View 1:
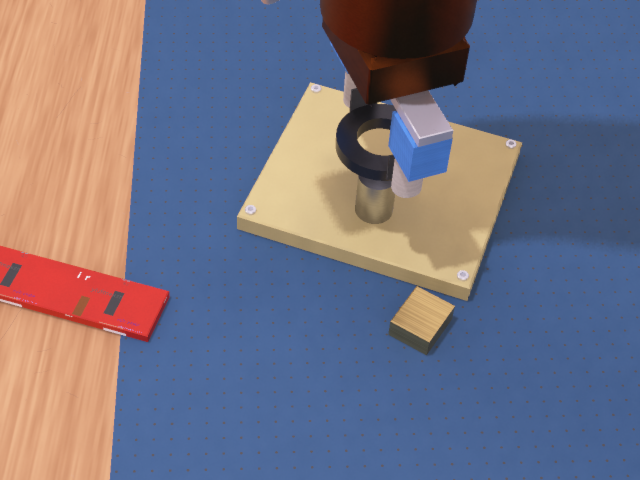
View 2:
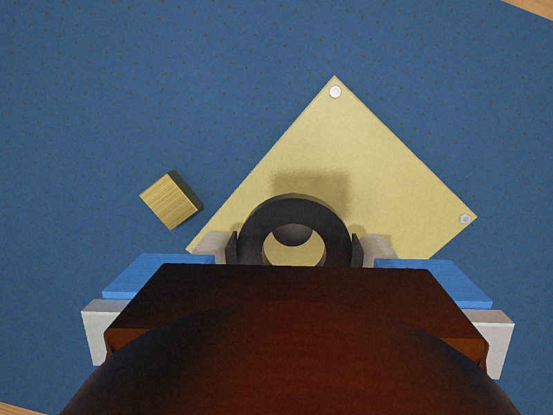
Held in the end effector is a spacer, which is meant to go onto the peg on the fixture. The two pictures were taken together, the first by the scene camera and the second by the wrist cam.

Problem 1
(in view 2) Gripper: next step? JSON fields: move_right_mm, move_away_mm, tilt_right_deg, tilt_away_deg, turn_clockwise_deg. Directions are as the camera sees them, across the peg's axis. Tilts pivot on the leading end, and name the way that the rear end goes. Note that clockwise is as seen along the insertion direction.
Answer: {"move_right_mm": -1.0, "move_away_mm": -0.6, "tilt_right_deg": 0, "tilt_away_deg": 0, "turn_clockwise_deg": 0}
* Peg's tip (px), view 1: (377, 175)
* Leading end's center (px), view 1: (381, 146)
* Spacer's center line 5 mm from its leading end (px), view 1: (382, 139)
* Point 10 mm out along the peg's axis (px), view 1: (379, 161)
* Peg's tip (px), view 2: (292, 227)
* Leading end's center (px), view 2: (293, 246)
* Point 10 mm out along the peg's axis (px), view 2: (291, 235)
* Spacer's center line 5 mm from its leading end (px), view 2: (293, 251)
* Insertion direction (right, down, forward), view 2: [0.04, -0.31, 0.95]
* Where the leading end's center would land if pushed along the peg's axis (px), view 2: (294, 228)
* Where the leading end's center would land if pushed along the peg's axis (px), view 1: (378, 173)
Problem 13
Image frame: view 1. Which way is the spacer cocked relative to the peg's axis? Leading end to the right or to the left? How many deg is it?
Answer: Right, 0.1°
